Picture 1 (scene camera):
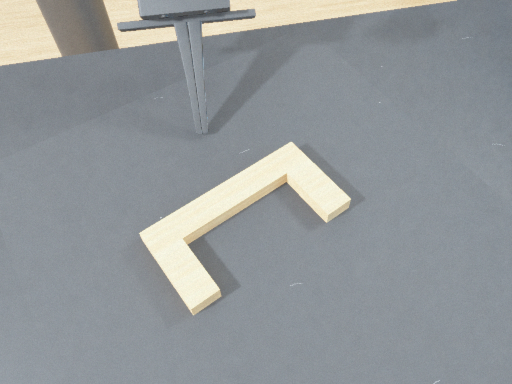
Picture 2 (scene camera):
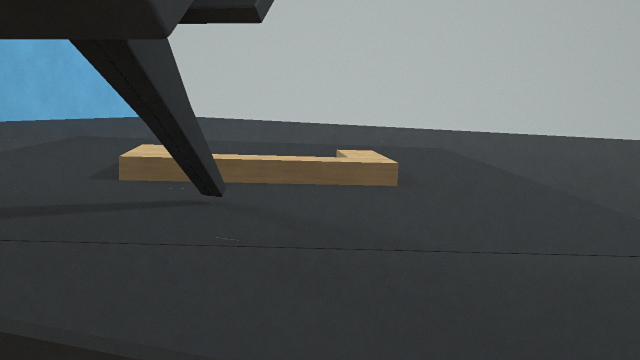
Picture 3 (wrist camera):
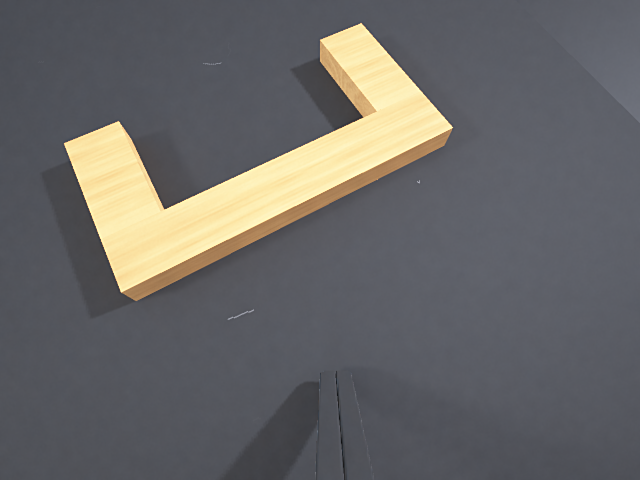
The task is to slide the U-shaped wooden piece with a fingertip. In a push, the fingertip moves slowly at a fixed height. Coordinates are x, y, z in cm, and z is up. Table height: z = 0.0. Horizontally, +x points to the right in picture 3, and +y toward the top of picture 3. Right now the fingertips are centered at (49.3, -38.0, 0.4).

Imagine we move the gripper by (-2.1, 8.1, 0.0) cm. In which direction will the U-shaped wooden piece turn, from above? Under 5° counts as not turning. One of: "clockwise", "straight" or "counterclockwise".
straight

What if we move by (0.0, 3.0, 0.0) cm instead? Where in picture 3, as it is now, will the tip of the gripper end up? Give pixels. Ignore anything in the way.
(334, 290)

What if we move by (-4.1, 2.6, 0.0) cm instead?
(221, 301)
